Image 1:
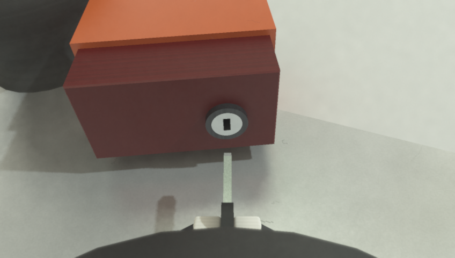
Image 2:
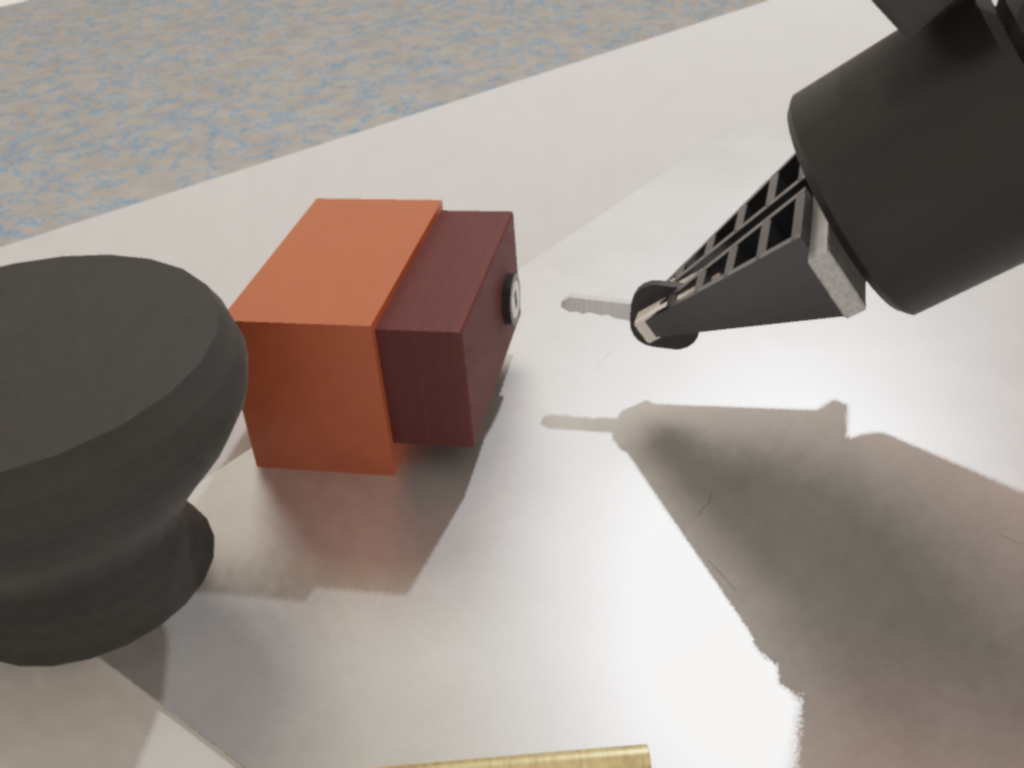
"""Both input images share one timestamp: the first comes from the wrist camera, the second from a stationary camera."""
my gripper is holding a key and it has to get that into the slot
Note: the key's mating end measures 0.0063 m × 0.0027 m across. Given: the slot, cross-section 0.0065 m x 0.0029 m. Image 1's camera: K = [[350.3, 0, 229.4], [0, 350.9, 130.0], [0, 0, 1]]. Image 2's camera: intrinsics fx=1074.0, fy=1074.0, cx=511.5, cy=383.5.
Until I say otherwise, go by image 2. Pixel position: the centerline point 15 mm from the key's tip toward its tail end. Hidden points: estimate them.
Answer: [607, 308]
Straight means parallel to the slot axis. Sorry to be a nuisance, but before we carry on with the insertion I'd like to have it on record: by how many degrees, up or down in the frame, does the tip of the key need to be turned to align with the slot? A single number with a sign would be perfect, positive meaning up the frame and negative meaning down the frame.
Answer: -5°
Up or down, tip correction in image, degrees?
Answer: Down 5°
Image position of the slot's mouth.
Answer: [515, 299]
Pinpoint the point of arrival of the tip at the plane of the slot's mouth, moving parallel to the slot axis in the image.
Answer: [515, 301]
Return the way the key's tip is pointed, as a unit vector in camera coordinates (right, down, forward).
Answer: [-0.97, -0.13, 0.22]
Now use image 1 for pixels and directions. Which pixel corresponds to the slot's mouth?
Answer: [226, 124]
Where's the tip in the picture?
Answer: [227, 154]
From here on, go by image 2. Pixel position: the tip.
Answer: [561, 302]
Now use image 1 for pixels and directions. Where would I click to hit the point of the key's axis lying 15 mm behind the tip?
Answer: [227, 189]
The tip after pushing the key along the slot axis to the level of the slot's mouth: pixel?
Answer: [224, 125]
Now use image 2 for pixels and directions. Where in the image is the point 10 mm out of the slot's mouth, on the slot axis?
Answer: [545, 300]
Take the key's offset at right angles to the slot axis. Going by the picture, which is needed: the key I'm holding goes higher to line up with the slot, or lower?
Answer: higher
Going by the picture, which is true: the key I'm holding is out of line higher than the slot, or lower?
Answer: lower
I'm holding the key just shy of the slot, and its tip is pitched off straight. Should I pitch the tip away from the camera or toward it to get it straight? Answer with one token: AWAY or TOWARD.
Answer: TOWARD
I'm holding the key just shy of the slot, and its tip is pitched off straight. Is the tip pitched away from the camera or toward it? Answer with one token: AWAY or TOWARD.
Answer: AWAY
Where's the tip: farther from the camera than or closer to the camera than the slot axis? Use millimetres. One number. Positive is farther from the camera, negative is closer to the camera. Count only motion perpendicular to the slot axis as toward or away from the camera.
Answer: -0.6
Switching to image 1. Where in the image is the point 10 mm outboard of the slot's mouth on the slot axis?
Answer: [228, 143]
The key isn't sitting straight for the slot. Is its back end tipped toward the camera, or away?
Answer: Away
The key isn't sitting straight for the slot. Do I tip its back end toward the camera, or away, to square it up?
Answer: Toward
